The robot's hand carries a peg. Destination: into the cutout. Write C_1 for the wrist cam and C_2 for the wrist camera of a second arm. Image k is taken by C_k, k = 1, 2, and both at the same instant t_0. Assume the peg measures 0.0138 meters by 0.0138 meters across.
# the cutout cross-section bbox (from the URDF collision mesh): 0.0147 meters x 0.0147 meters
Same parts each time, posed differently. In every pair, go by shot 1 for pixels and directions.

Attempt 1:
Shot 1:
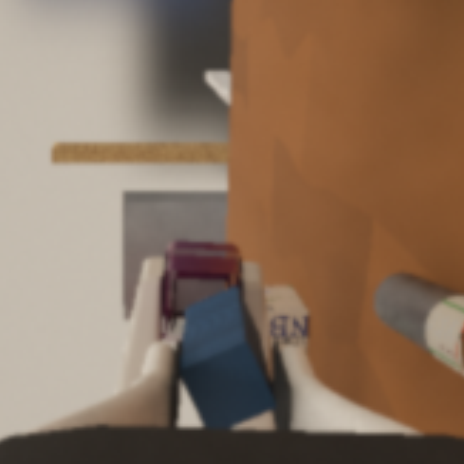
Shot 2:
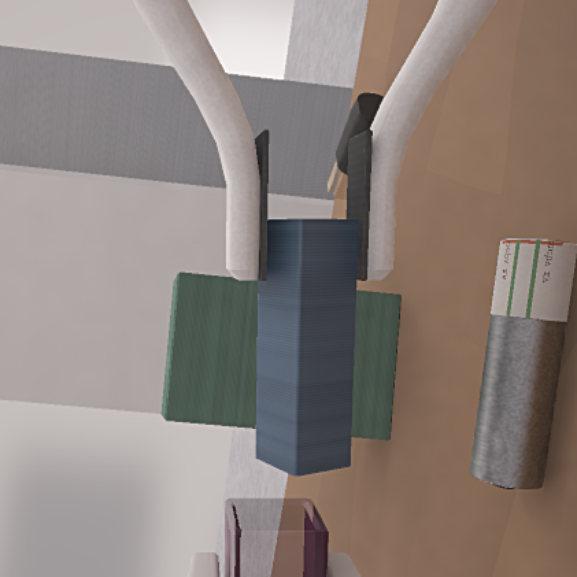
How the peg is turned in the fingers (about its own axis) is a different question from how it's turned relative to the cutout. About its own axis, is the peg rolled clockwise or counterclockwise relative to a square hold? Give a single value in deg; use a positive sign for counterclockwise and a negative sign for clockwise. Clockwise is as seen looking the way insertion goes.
26.2

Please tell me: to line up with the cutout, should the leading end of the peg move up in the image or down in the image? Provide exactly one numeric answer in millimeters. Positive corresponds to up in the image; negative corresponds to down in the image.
0.5

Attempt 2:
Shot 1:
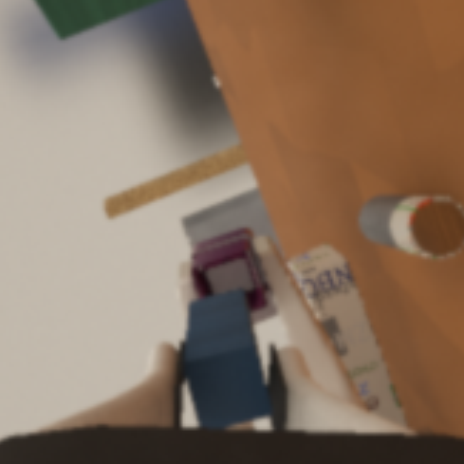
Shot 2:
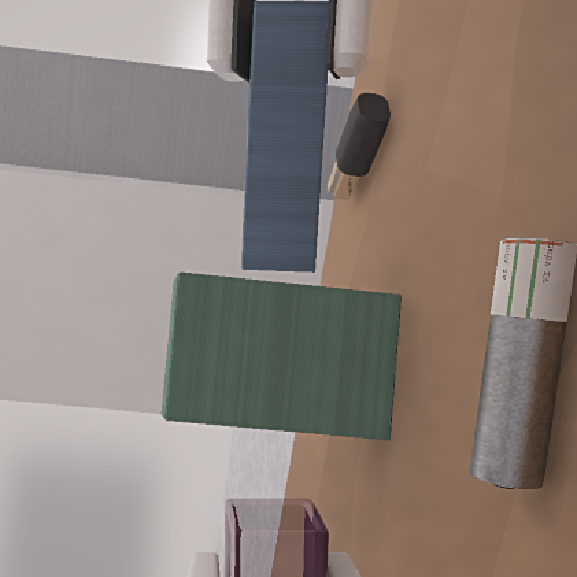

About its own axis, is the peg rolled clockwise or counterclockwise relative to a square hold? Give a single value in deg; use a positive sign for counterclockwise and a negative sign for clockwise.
16.4

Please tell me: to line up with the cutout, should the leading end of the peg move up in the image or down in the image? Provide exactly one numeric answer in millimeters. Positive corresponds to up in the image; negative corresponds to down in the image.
-2.5

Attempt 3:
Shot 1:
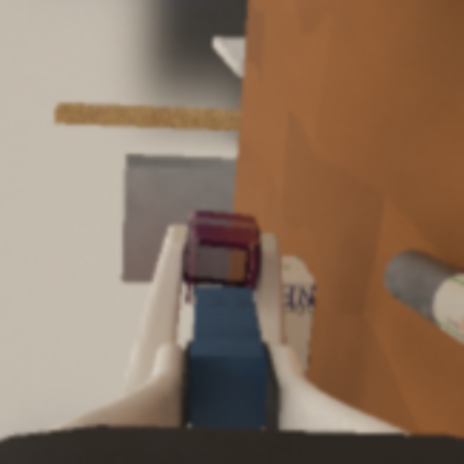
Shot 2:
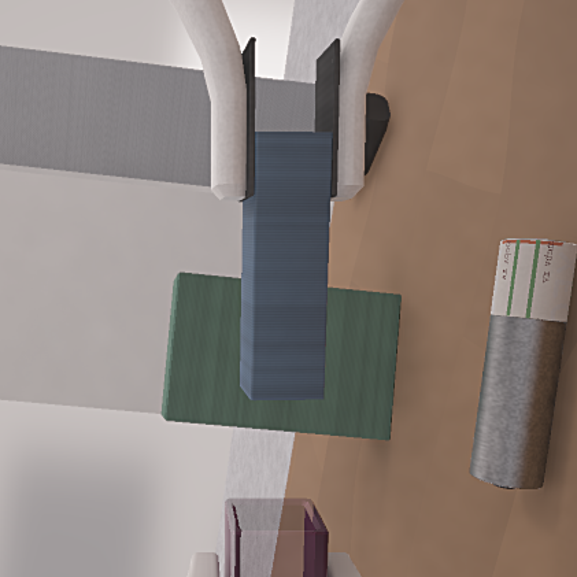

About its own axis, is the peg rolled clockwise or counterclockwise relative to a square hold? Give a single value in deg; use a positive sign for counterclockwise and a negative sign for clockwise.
0.0

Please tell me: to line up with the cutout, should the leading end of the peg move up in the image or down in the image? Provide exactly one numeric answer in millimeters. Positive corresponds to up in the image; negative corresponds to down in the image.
3.2

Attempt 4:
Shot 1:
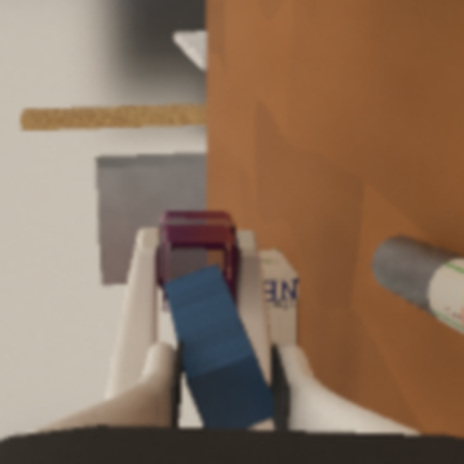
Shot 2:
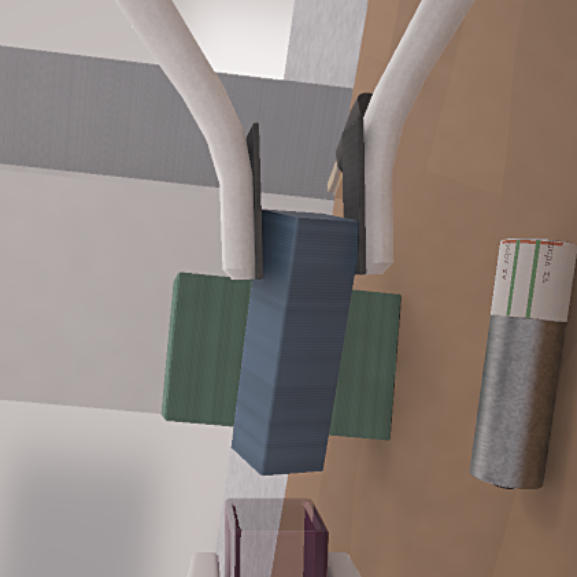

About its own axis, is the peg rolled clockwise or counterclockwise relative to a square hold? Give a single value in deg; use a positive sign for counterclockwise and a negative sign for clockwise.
21.1

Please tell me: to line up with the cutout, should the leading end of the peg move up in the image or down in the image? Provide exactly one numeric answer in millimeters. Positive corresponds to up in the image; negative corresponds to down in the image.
1.7

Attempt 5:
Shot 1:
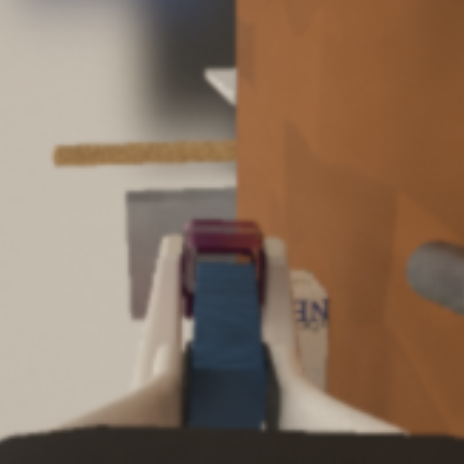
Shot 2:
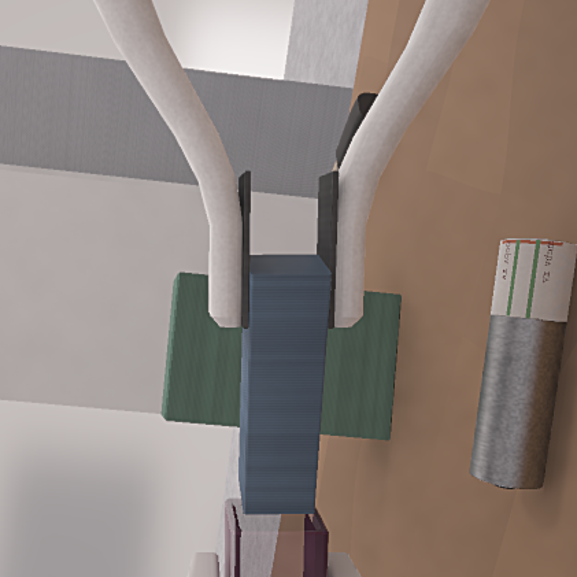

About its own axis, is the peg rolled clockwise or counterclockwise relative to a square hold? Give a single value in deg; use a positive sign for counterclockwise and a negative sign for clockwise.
0.0

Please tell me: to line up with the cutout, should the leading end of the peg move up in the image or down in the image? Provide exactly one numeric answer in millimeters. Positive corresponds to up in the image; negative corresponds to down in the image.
0.0

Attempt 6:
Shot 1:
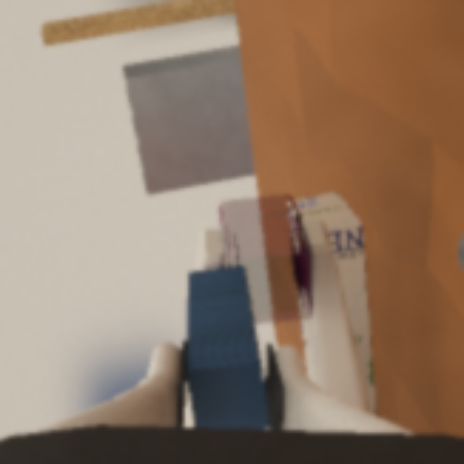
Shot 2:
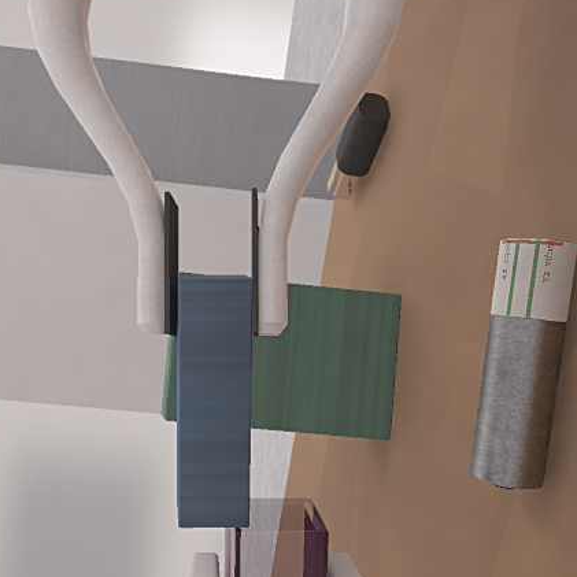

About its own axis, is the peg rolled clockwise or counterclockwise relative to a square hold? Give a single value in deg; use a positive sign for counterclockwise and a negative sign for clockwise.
8.9
